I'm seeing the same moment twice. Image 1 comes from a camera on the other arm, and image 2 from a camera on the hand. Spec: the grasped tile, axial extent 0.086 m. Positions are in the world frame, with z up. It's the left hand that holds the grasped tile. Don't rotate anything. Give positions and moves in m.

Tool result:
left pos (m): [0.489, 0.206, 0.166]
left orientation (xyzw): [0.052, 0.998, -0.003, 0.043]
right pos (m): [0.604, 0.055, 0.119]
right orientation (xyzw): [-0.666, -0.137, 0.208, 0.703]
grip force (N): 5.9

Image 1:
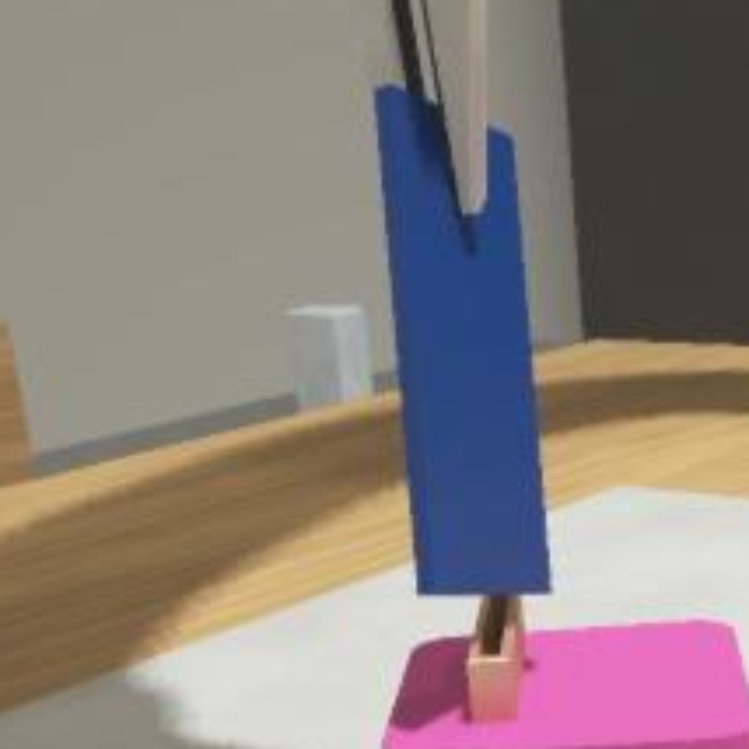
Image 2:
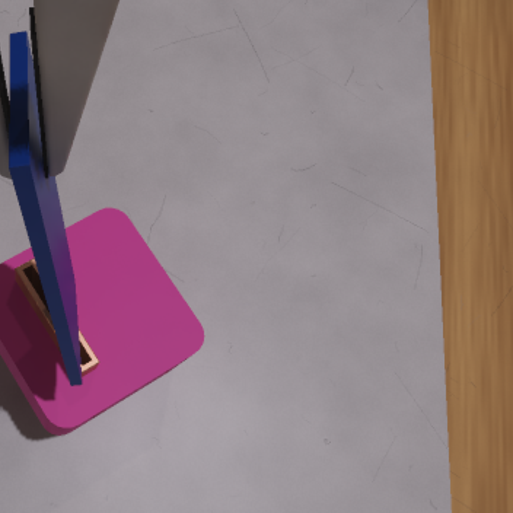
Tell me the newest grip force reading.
5.9 N
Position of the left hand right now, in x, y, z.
[0.489, 0.206, 0.166]
